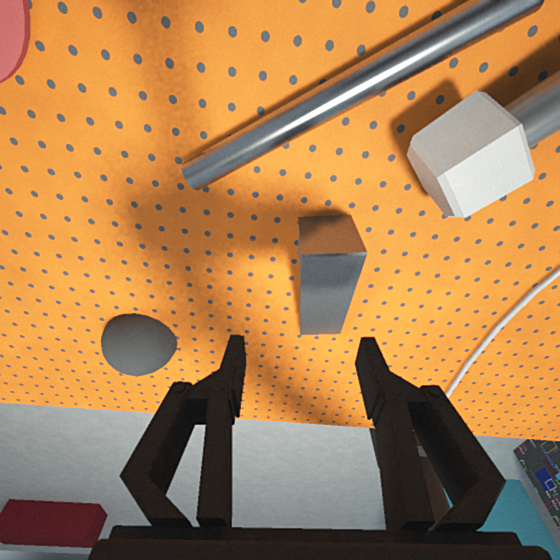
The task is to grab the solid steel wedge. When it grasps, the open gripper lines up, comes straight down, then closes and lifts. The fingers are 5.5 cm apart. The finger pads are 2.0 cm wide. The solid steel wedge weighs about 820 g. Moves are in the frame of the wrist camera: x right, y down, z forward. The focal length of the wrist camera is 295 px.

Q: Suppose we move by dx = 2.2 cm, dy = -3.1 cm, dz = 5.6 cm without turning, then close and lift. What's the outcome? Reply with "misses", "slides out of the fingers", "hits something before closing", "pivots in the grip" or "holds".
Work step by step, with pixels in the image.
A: Open fingertips: (287, 284) and (367, 285)
Their height above the table: 2.6 cm
Way in: clear.
The fingers overlap it by 1.1 cm from their tips.
Width at the pads: 3.6 cm
Once gripped, the pads press on it head-on.
Weight: about 820 g
Center of mass: (324, 277), 0.1 cm horizontally from the middle of where it's gripped
The pads can hold that.
Answer: holds

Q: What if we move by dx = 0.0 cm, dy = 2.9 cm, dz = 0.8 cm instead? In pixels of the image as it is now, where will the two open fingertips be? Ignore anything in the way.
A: (247, 400) and (353, 401)

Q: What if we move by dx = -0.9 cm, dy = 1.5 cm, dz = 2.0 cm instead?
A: (233, 367) and (331, 368)
